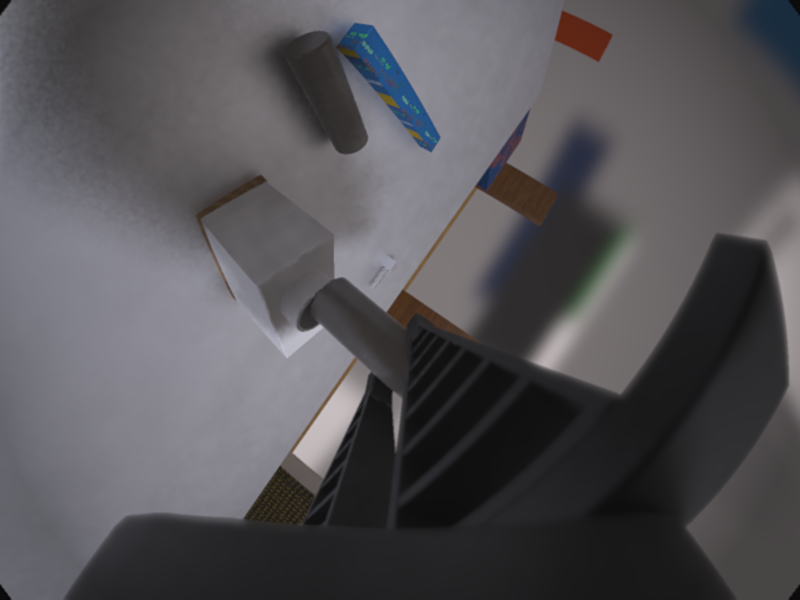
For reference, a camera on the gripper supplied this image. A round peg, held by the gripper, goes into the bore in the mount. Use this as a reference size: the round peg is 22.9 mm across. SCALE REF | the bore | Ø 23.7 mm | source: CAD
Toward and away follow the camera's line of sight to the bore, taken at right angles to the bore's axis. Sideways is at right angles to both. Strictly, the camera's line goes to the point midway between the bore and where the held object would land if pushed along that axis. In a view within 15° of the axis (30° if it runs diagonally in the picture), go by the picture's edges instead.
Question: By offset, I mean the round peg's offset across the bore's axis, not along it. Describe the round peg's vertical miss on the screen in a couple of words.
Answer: Too far up
